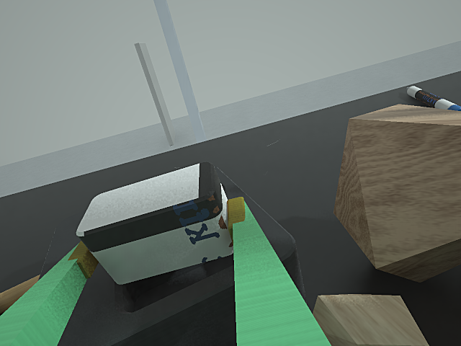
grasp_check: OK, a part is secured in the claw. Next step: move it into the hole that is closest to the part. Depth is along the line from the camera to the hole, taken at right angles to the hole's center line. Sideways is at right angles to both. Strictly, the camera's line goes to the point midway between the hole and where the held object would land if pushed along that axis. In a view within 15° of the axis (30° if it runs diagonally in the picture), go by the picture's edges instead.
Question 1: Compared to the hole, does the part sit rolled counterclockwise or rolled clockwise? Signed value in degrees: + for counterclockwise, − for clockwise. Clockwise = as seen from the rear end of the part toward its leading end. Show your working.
Across its leading end, its midline runs from (123, 263) to (234, 232)
Matched to the hole, that would run from (121, 279) to (229, 219)
So it's rolled about 20° clockwise
So: -20

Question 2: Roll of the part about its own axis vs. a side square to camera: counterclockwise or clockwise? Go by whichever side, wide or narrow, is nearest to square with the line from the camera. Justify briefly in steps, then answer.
Across its leading end, its midline runs from (123, 263) to (234, 232)
Square to the camera, that would run from (122, 283) to (227, 217)
So it's rolled about 25° clockwise
So: Clockwise

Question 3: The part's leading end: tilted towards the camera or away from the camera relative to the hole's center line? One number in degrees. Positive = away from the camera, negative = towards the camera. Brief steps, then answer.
If it were straight, the part would be seen about 56° from end-on
It's seen about 49° from end-on
Its rear end leans 56 - 49 = 7° towards the camera, so its leading end points away from the camera
So: 7

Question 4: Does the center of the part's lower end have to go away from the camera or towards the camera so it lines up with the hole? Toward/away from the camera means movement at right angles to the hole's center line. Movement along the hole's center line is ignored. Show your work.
Leading end at (177, 248), hole at (183, 260)
Gap along the axis ≈ 5.0 mm
Pushed straight in, it lands at (182, 258)
Its miss has a component of 2.3 px away from the camera
Scale that way ≈ 1.65 px/mm
Offset = 2.3 / 1.65 = 1.4 mm
So: Towards

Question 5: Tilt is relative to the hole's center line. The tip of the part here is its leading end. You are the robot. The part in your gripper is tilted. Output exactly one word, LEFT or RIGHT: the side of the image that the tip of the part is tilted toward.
RIGHT

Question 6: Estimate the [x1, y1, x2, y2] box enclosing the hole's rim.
[119, 221, 253, 313]

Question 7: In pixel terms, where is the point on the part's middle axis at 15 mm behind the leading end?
(160, 218)

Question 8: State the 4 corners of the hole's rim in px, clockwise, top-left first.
(119, 269), (230, 221), (253, 250), (121, 313)

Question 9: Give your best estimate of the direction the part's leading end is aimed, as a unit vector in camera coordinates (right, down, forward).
[0.29, 0.79, 0.53]

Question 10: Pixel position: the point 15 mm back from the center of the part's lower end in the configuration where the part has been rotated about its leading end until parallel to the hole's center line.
(164, 213)
